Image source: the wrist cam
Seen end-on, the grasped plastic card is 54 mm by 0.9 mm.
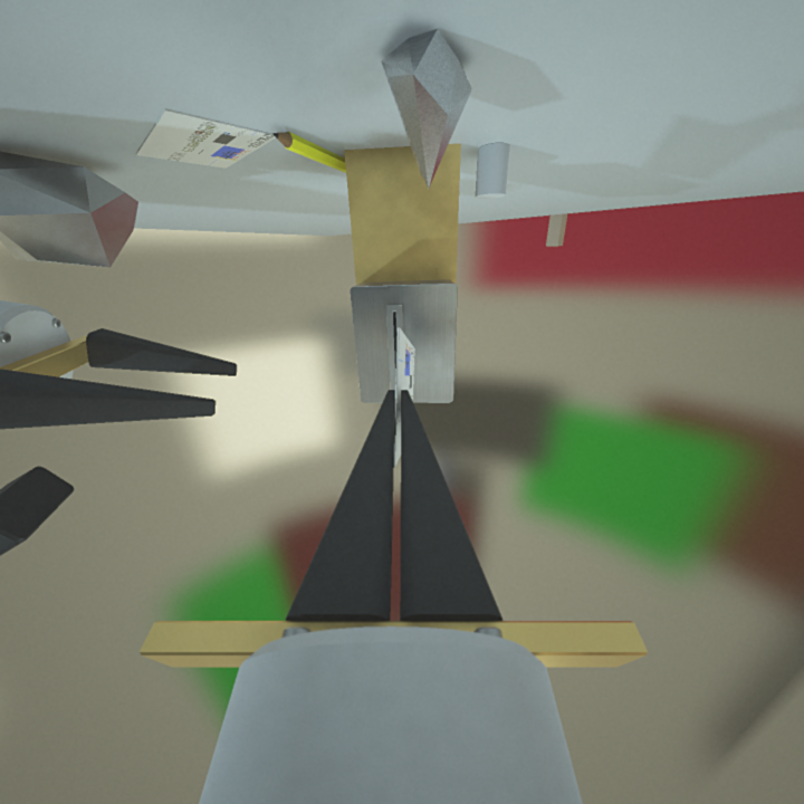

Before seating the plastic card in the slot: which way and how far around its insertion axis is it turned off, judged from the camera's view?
clockwise 2°
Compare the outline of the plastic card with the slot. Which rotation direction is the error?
Clockwise
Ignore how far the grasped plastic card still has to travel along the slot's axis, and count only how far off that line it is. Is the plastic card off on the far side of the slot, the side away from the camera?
Yes
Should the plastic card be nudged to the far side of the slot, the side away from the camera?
No
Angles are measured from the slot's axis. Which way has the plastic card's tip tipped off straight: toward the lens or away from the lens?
Away from the lens, by 20°.
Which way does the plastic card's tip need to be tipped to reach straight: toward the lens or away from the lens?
Toward the lens, by 20°.
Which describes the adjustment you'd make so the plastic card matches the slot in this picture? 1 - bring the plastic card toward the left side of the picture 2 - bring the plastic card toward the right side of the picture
1
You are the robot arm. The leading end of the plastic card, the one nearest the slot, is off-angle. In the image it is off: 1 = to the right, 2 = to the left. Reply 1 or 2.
1
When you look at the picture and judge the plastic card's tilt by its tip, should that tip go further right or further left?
The tip should go further left.
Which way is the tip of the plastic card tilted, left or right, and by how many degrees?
Right, 6 degrees
